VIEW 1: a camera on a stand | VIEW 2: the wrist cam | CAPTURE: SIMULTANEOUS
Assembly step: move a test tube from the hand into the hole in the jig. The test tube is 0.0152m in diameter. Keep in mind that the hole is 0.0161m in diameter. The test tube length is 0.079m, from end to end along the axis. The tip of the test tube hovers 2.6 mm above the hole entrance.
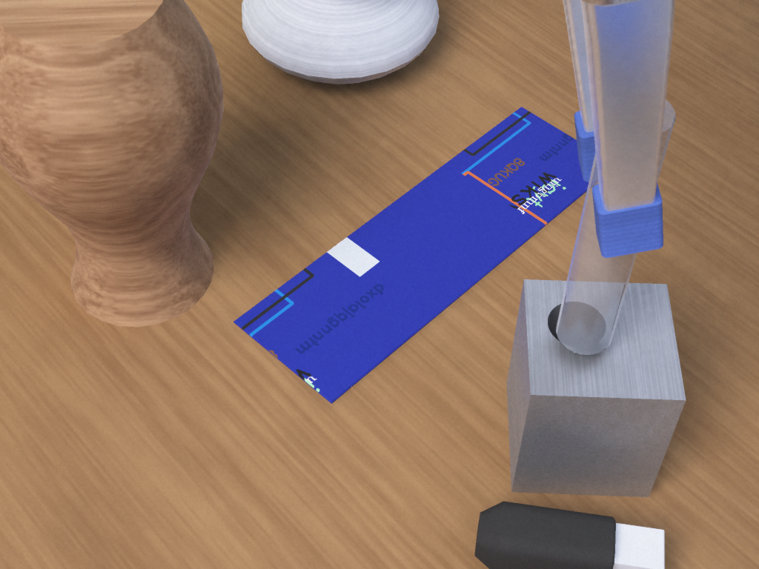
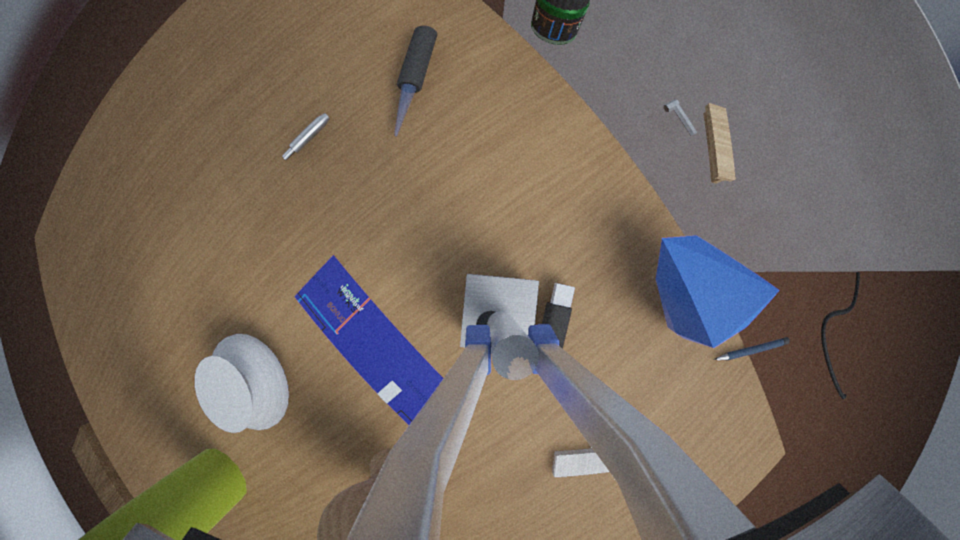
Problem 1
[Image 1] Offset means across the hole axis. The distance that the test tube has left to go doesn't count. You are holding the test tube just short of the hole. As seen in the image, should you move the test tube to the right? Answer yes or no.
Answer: No
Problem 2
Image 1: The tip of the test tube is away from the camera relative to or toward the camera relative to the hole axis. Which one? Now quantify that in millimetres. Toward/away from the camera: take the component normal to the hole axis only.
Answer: toward, 5 mm
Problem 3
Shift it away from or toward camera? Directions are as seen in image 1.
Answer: Away
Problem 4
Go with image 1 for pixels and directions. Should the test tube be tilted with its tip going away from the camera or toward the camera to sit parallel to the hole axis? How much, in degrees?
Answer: away, 1°
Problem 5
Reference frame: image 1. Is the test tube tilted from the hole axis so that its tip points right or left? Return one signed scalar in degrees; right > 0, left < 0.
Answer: 0
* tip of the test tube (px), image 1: (583, 334)
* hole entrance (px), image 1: (576, 324)
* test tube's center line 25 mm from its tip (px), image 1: (599, 274)
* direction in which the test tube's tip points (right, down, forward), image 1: [-0.02, 0.65, 0.76]
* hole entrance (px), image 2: (490, 325)
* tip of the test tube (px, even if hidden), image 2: (501, 324)
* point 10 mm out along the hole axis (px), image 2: (491, 327)
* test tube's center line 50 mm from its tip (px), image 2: (508, 341)
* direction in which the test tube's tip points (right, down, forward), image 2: [0.00, 0.02, 1.00]
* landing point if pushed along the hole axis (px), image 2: (500, 324)
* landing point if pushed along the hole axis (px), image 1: (582, 340)
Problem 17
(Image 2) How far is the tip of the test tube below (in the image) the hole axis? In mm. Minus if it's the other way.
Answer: -1
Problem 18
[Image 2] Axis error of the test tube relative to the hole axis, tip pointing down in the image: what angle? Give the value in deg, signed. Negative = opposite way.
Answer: 1
